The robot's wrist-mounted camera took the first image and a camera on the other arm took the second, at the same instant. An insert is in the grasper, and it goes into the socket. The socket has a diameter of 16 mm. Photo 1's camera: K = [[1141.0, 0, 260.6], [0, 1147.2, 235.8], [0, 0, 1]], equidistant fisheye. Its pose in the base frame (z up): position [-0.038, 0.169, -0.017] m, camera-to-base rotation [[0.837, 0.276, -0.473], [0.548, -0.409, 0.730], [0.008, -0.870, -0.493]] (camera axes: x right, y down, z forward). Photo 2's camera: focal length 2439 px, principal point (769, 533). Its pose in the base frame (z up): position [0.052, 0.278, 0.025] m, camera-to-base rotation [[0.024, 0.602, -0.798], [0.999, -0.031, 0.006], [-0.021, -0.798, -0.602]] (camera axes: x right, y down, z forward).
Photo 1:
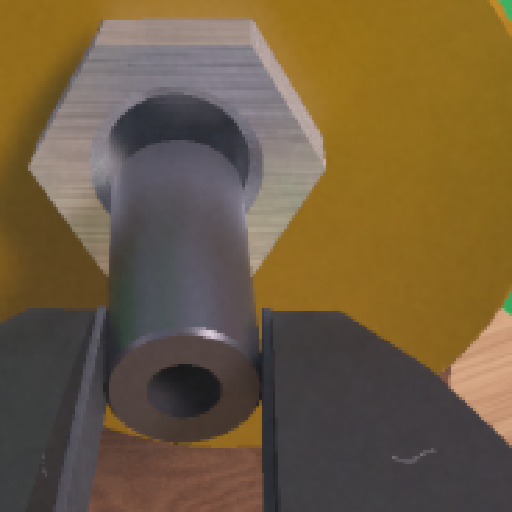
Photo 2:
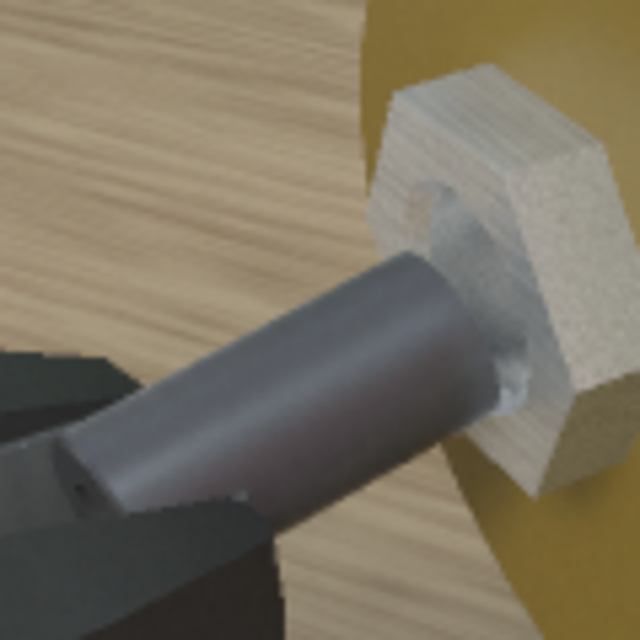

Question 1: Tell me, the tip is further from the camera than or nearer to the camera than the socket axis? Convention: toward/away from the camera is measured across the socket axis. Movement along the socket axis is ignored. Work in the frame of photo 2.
Further
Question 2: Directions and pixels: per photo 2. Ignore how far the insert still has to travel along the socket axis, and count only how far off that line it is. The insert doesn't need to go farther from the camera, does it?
No, it doesn't.
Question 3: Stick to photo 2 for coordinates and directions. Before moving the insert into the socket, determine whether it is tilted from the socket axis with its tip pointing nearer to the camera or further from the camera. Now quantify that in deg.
1 degree nearer
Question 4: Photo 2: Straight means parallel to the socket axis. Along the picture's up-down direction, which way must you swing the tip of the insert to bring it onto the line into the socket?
Downward
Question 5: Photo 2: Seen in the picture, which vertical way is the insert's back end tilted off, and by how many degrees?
Down, 9°
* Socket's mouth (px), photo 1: (175, 167)
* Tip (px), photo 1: (177, 195)
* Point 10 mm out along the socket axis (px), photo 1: (169, 212)
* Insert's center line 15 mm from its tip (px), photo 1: (180, 285)
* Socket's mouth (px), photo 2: (464, 298)
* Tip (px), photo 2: (444, 334)
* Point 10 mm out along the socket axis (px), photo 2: (345, 340)
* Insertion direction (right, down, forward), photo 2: [0.82, -0.36, 0.45]
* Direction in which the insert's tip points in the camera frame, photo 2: [0.77, -0.49, 0.41]
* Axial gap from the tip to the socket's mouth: 2 mm
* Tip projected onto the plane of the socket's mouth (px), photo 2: (469, 325)
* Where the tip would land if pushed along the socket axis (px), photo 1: (178, 186)
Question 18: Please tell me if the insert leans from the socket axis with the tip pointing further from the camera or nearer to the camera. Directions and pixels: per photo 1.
Nearer
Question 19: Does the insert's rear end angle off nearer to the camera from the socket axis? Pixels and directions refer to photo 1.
No
